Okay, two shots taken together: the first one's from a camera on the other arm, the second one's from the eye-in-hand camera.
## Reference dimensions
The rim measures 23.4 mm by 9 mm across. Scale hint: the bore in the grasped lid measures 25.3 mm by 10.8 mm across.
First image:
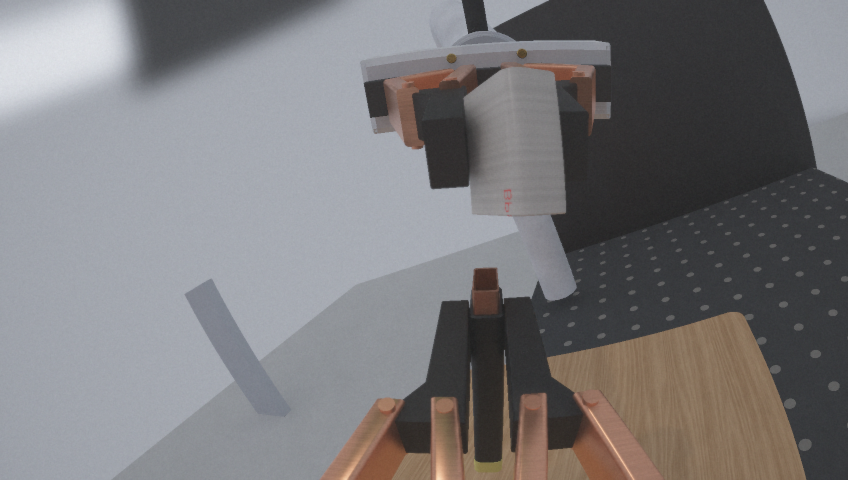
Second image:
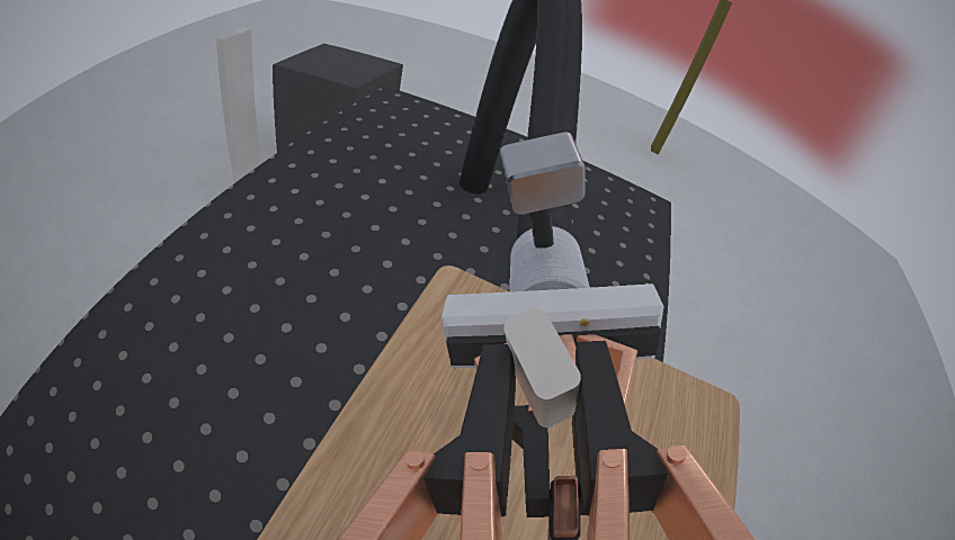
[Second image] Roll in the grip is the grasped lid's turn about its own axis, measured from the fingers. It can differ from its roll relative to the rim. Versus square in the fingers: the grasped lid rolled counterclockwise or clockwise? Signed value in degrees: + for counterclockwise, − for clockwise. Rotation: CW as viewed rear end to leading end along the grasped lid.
25
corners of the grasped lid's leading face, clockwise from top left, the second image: (509,363), (543,348), (578,414), (542,431)
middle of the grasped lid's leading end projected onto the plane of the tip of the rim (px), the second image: (543,423)

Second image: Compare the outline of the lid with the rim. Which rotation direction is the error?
Counterclockwise

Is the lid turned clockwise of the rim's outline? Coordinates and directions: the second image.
No.
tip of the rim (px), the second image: (566,504)

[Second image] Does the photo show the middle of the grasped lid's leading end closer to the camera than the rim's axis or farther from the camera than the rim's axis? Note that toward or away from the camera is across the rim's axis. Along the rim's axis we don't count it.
farther
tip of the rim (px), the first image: (485,278)
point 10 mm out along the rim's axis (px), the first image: (484,251)
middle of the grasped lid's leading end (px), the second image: (543,388)

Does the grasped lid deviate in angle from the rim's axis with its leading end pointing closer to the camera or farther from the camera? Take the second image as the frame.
farther
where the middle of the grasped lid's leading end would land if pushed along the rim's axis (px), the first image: (517,325)
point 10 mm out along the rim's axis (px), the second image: (567,498)

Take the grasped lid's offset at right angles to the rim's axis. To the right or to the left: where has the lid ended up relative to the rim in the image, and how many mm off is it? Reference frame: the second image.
To the left, 10.7 mm

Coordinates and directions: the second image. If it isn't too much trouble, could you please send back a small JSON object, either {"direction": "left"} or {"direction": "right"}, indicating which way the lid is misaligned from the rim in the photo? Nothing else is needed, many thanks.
{"direction": "left"}
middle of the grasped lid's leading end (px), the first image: (515,213)
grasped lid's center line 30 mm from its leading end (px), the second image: (541,353)
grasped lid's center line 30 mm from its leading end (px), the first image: (505,92)
